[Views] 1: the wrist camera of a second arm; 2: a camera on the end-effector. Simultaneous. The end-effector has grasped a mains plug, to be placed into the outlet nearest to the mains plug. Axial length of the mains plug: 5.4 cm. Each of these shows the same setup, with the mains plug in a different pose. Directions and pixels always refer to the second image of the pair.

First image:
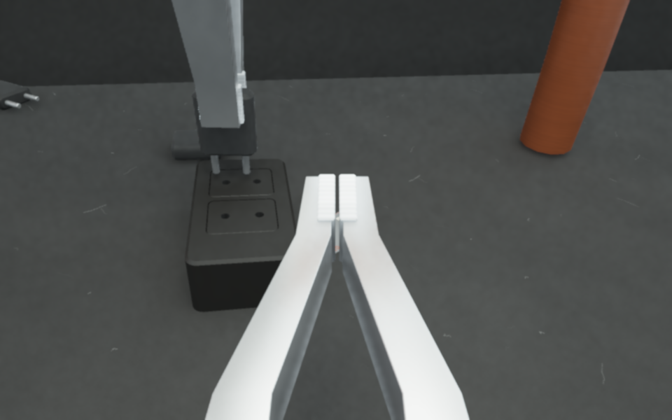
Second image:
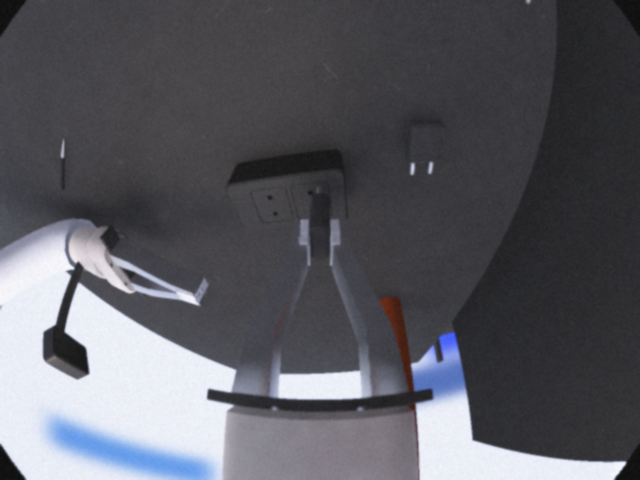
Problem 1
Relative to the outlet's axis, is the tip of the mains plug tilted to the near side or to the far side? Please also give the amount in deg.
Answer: 2° to the far side

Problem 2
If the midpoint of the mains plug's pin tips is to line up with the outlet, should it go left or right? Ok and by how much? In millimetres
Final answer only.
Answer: 7 mm left

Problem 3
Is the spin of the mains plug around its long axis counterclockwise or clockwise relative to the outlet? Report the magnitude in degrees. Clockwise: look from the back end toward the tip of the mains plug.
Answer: 7° clockwise

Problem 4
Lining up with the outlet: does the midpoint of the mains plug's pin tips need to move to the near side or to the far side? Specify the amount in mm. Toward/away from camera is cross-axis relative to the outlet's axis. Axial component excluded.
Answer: 7 mm to the far side

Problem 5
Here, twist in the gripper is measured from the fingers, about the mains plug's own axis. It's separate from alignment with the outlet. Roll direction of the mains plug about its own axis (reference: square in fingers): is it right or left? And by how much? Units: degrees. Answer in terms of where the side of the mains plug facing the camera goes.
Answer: 0°

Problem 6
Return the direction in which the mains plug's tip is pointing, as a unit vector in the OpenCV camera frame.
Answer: [0.00, -0.74, 0.67]

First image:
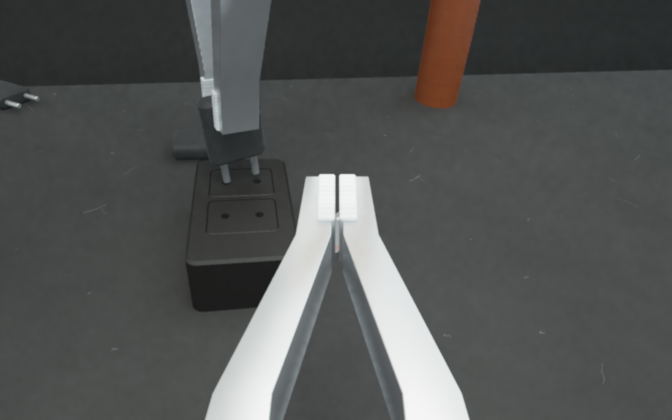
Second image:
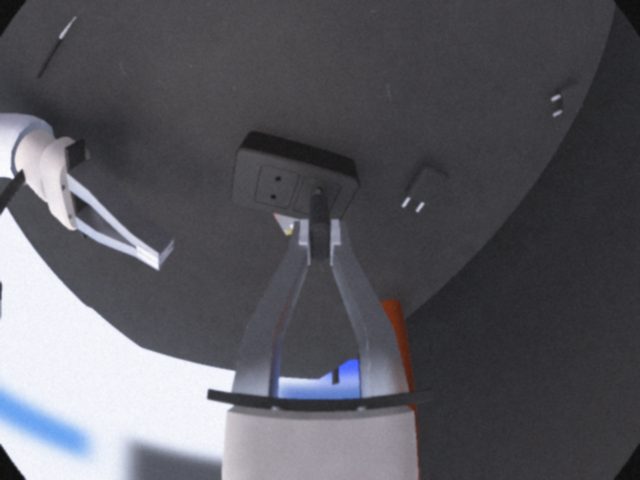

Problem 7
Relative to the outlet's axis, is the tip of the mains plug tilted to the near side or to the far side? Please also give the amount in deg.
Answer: 6° to the far side

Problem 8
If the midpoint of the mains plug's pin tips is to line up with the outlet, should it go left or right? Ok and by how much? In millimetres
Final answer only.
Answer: 2 mm left

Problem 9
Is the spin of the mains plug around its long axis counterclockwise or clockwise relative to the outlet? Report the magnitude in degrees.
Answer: 19° counterclockwise

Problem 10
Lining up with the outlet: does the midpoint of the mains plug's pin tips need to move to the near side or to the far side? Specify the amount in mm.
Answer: 1 mm to the near side

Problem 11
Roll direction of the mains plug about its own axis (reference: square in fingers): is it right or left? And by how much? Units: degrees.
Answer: 0°

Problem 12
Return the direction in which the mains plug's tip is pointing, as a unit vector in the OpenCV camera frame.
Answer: [-0.03, -0.67, 0.74]

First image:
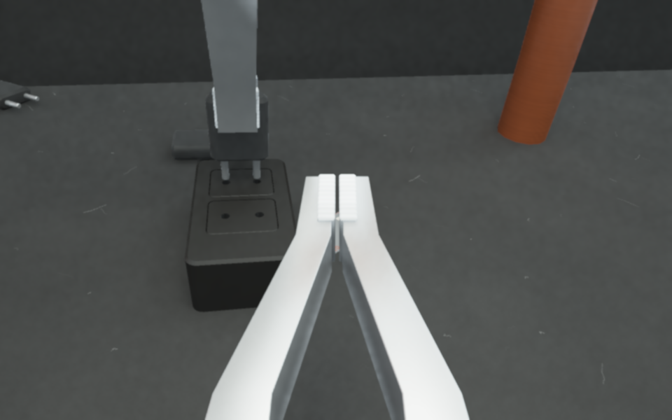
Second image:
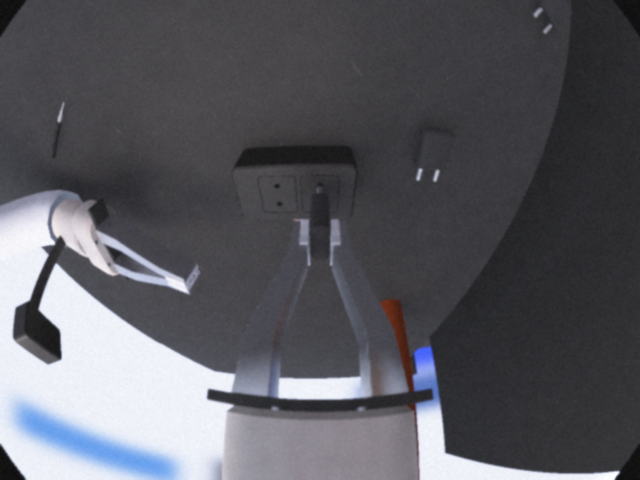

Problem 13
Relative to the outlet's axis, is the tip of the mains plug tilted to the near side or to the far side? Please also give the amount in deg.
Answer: 0°

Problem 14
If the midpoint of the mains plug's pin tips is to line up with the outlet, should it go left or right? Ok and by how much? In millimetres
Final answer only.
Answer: 0 mm

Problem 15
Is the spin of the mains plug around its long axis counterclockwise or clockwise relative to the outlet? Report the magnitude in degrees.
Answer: 0°

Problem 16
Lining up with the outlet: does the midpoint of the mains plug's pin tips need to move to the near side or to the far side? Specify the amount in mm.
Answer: 0 mm

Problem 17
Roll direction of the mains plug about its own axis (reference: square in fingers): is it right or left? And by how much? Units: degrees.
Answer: 0°

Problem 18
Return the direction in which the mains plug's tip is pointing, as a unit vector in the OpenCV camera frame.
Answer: [0.00, -0.74, 0.67]

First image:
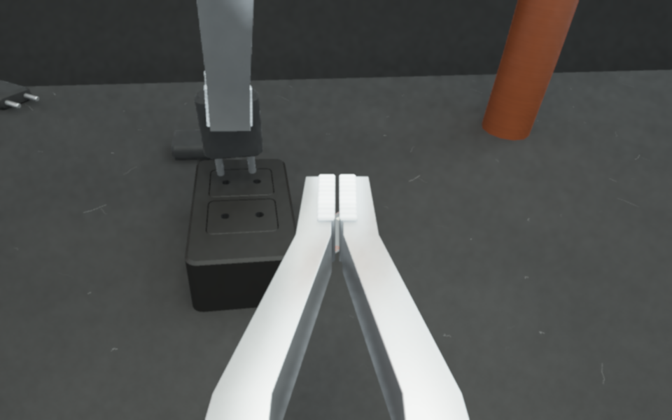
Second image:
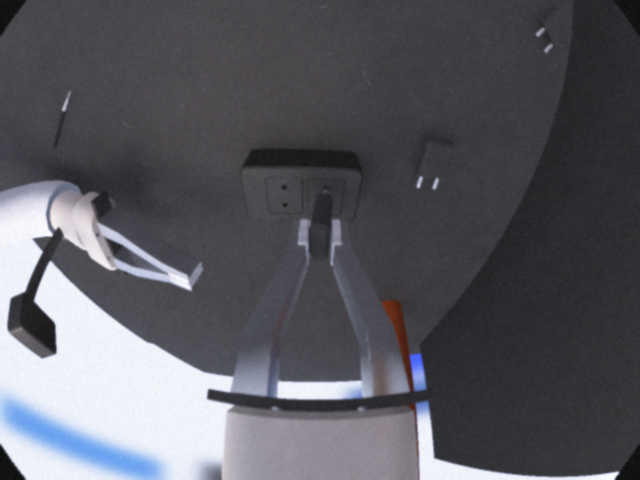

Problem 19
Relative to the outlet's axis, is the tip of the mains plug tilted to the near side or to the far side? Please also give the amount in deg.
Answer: 3° to the far side

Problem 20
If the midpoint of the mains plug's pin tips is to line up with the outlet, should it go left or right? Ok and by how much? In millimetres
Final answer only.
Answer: 0 mm

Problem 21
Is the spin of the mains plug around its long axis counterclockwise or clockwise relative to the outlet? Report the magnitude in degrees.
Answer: 1° counterclockwise

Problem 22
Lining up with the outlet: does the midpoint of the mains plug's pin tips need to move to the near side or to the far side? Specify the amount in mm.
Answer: 3 mm to the far side

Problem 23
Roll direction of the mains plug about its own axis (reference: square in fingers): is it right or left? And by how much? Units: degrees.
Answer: 2° right

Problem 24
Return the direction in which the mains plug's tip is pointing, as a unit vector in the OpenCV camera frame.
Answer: [0.10, -0.69, 0.72]

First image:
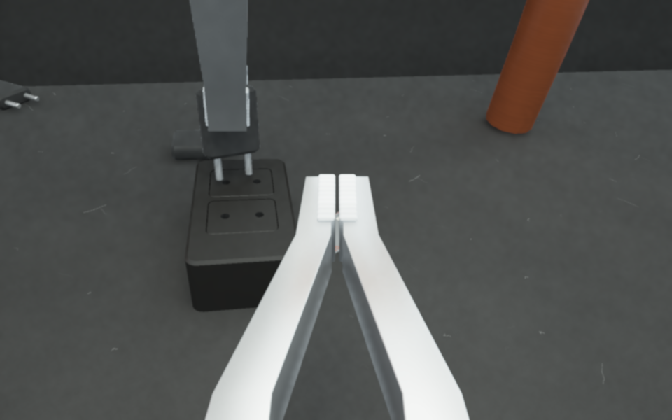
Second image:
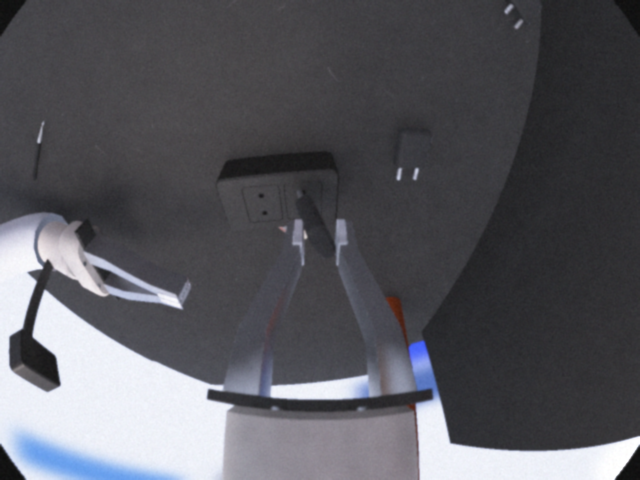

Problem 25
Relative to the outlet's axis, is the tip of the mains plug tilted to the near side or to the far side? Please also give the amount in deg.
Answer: 2° to the far side

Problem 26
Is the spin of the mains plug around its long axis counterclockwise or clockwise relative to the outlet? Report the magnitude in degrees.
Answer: 21° counterclockwise

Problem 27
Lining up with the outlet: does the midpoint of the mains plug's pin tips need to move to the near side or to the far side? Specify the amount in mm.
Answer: 4 mm to the far side

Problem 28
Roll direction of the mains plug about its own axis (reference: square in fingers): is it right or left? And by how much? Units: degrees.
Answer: 21° left

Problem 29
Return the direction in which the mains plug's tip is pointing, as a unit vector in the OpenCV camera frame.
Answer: [-0.30, -0.67, 0.68]
